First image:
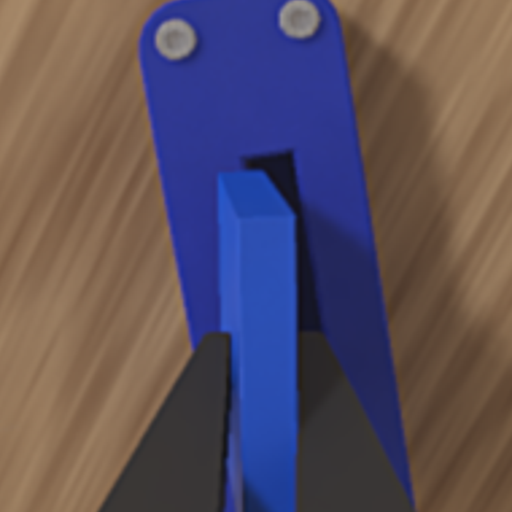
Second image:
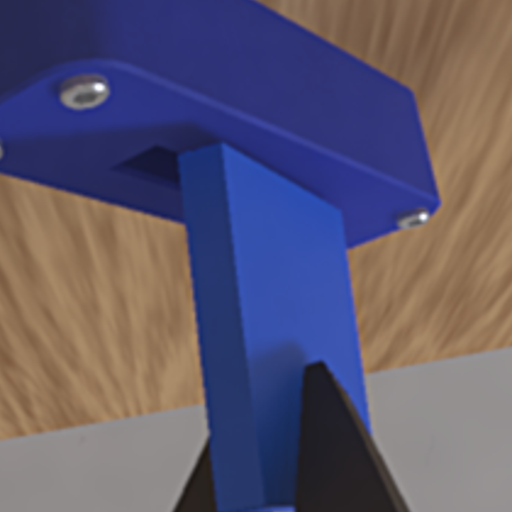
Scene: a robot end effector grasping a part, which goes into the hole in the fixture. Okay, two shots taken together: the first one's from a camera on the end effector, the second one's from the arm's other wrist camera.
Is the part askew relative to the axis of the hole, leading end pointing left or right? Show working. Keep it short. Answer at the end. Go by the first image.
Leading end at x=242, y=308
30 mm back along its center line: x=259, y=362
If it were straight, that would be at x=236, y=368
The difference has a component of 22.8 px right
At about 8.6 px/mm, that's 22.8 / 8.6 = 2.7 mm
Its back end leans asin(2.7 / 30) = 5° that way, so its leading end points left
Answer: left

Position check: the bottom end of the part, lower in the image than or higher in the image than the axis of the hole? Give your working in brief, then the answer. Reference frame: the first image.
Leading end at x=242, y=308, hole at x=291, y=291
Gap along the axis ≈ 2.2 mm
Pushed straight in, it lands at x=242, y=304
Its miss has a component of 12.1 px down in the image
Scale that way ≈ 6.99 px/mm
Offset = 12.1 / 6.99 = 1.7 mm
Answer: lower

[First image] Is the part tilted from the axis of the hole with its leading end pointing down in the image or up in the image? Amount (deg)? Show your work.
Leading end at x=242, y=308
30 mm back along its center line: x=259, y=362
If it were straight, that would be at x=236, y=368
The difference has a component of 5.6 px up in the image
At about 8.27 px/mm, that's 5.6 / 8.27 = 0.7 mm
Its back end leans asin(0.7 / 30) = 1° that way, so its leading end points down in the image
Answer: 1° down

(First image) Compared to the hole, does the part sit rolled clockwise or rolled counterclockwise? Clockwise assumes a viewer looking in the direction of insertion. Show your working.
Across its leading end, its midline runs from x=220, y=308 to x=264, y=307
Matched to the hole, that would run from x=220, y=312 to x=264, y=304
So it's rolled about 9° clockwise
Answer: clockwise
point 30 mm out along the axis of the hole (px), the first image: x=294, y=348
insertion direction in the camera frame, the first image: [-0.04, -0.22, 0.97]
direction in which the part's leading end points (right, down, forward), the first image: [-0.13, -0.20, 0.97]
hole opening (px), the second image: x=225, y=188
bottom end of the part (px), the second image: x=267, y=184
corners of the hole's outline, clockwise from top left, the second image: x=115, y=168, x=155, y=148, x=319, y=206, x=283, y=221
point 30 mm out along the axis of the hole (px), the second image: x=266, y=398
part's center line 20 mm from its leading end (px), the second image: x=285, y=329
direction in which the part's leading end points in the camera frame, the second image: [-0.13, -0.97, 0.18]
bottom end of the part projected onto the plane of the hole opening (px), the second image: x=264, y=169

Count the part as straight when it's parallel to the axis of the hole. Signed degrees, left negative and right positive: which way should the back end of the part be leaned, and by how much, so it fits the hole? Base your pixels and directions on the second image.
+4°
